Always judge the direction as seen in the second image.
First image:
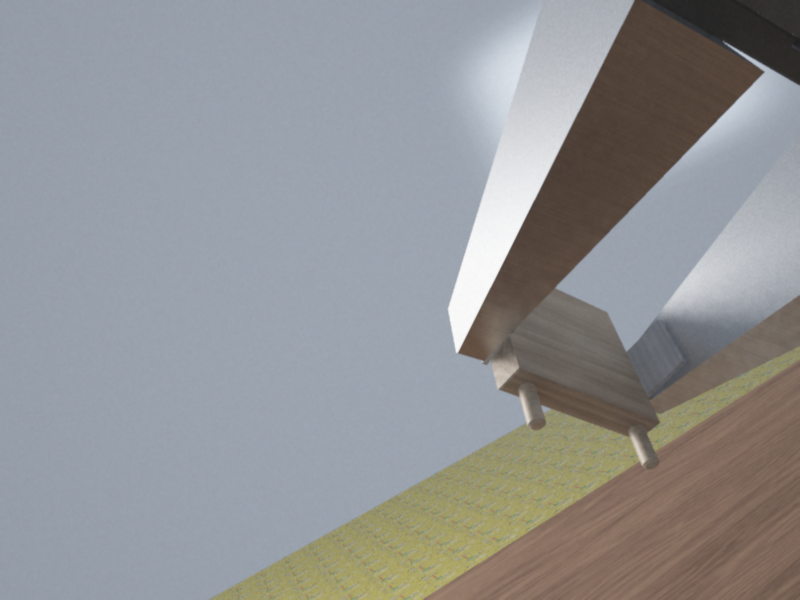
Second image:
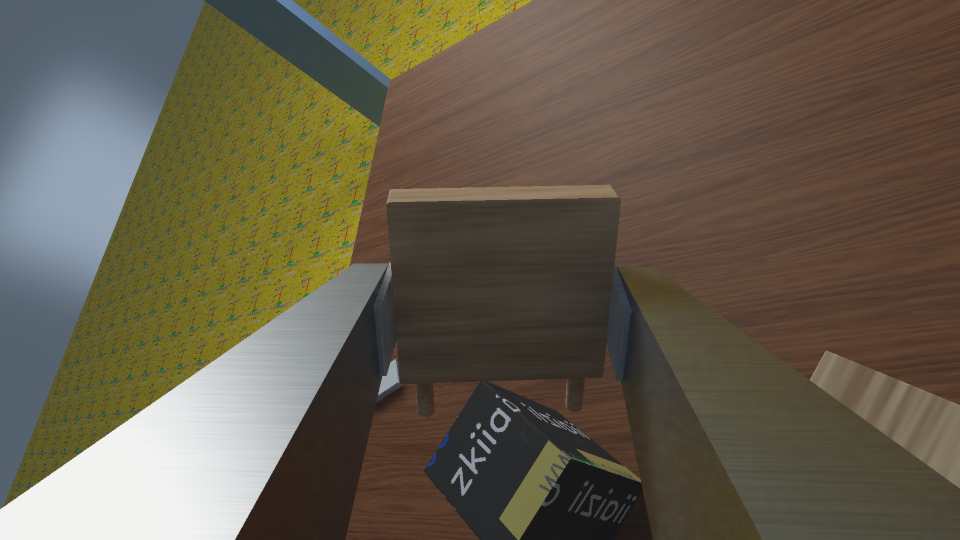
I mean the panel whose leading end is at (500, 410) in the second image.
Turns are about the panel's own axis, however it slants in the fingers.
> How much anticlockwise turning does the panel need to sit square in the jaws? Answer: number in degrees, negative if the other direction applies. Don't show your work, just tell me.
-5
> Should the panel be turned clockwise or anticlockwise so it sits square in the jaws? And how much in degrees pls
Clockwise, 5°
